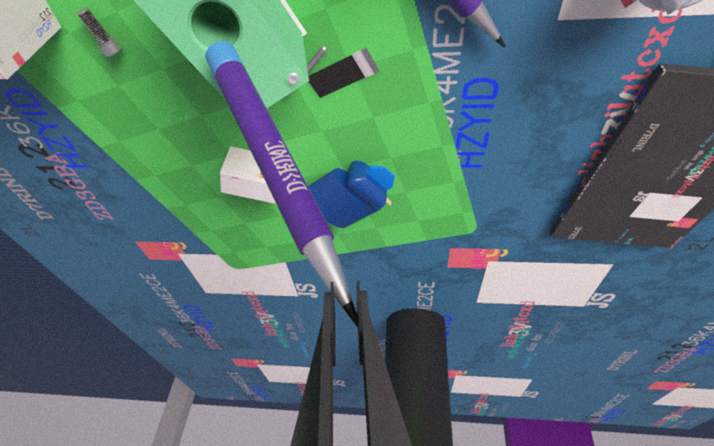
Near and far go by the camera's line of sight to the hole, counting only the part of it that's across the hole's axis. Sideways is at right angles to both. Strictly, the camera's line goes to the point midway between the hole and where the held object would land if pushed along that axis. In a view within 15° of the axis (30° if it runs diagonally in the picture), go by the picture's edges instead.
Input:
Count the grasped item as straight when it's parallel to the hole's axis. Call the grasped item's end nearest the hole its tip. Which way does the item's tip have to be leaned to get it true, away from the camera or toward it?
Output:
Away
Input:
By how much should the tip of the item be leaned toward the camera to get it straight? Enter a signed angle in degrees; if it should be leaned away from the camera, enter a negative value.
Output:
-11°
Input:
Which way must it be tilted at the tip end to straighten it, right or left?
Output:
right
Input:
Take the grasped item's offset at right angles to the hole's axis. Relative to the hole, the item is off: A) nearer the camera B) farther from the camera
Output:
B
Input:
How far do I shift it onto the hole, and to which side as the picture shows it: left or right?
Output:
4 mm to the left
